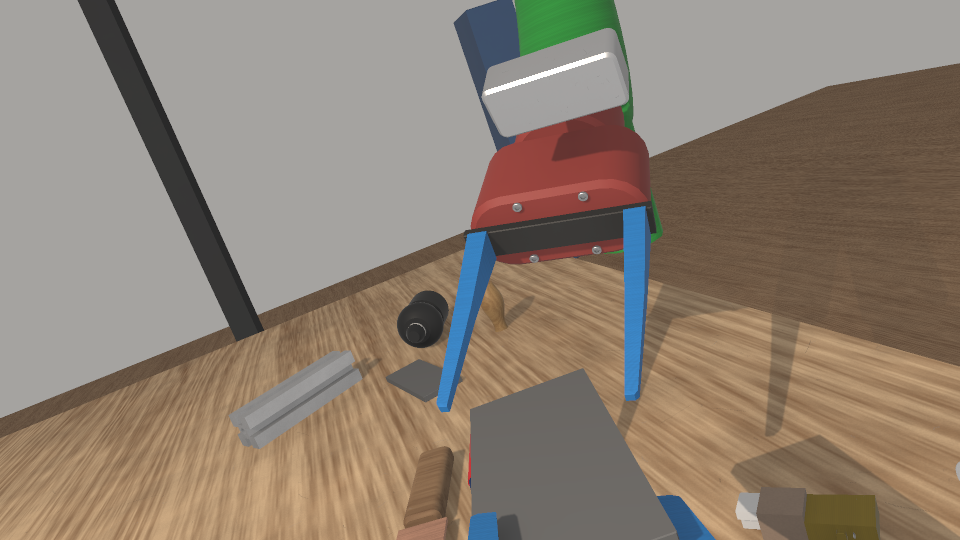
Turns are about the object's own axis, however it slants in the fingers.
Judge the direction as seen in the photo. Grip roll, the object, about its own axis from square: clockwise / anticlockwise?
Anticlockwise

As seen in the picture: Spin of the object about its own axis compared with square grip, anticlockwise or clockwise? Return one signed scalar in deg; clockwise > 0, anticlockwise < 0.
-15.2

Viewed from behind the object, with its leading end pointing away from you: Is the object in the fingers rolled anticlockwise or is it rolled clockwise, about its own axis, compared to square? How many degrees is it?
Anticlockwise, 15.2 degrees

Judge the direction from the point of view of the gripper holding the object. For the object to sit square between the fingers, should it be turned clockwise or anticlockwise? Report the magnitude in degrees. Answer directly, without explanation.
Clockwise, 15.2 degrees
